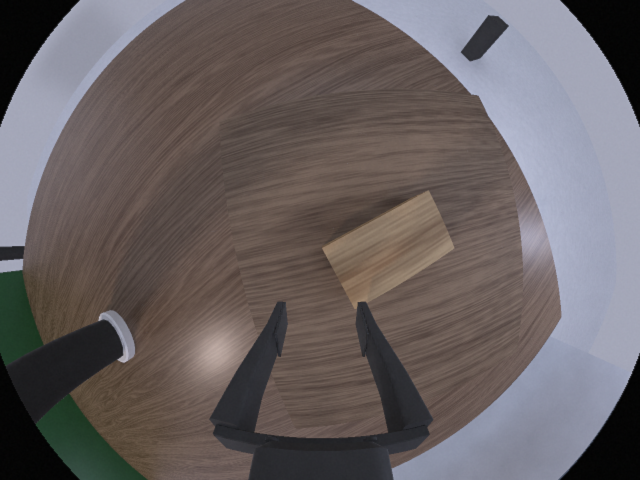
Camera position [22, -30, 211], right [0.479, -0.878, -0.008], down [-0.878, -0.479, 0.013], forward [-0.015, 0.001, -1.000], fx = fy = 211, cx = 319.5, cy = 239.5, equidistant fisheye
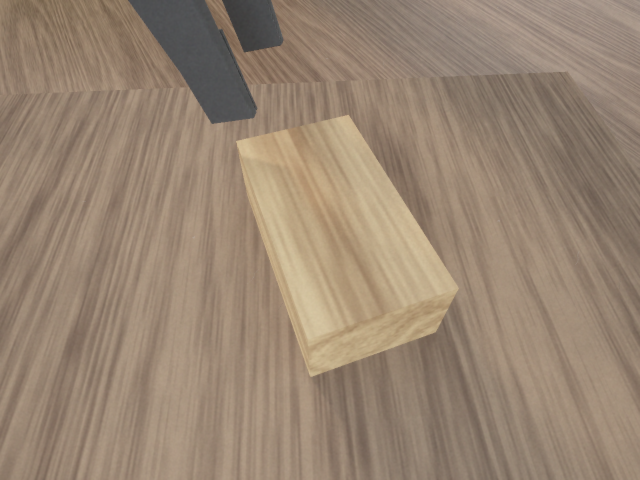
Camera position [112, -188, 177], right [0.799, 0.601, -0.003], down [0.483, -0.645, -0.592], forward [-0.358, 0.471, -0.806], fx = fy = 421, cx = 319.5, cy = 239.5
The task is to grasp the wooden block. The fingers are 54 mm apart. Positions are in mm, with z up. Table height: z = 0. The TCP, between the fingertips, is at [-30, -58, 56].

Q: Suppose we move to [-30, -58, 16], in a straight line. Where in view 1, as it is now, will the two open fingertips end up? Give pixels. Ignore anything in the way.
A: [293, 298] and [349, 298]

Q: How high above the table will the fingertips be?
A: 16 mm

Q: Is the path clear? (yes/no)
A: no

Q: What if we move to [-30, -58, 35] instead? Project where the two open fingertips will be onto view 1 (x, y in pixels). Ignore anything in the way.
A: [290, 305] and [352, 305]

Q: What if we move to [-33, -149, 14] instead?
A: [371, 339] and [418, 334]

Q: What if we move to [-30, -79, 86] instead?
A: [308, 343] and [389, 340]

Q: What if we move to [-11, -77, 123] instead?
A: [318, 348] and [425, 340]

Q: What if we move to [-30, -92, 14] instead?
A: [324, 314] and [378, 312]

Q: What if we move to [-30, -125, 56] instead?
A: [360, 348] and [420, 342]

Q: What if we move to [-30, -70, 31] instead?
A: [303, 309] and [363, 309]

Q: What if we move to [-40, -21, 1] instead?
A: [260, 285] and [311, 287]
